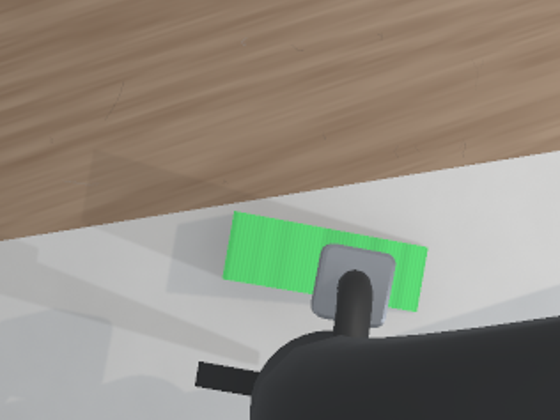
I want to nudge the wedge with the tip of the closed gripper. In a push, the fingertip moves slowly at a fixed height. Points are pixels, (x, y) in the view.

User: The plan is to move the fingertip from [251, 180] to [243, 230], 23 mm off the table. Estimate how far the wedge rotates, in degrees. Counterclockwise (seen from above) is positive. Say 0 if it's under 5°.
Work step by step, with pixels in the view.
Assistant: In the view, it goes mostly down.
The center of mass is at [299, 257].
The push's line passes left of the center of mass.
Pushing down, left of the center of mass, turns it counterclockwise.
Answer: 10
